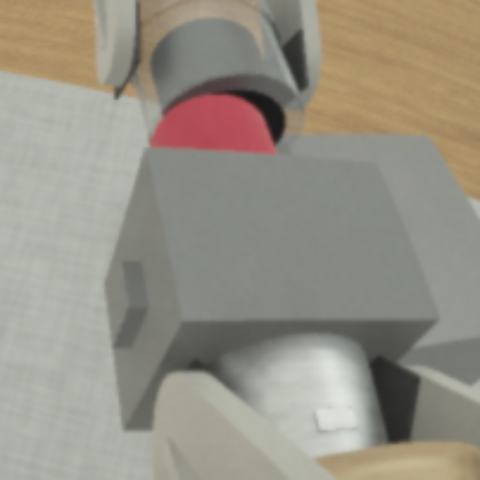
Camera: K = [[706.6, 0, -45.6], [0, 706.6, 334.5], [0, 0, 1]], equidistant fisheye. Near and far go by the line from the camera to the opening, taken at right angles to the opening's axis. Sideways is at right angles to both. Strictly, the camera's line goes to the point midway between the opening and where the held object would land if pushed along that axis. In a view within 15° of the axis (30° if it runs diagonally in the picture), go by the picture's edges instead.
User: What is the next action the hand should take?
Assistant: Swing the held component's rear end 3° away from the camera, pivoting on its tip. Move the held component 4.5 mm right and 8.5 mm away from the camera. Then push it straight in.
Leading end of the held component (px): (207, 136)
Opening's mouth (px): (228, 132)
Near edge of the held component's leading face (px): (194, 98)
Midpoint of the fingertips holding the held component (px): (276, 421)
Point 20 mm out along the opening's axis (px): (250, 208)
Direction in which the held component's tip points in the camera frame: [-0.01, -0.87, 0.49]
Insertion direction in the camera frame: [-0.01, -0.90, 0.43]
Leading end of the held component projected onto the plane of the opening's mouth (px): (200, 112)
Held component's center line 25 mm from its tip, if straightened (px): (235, 242)
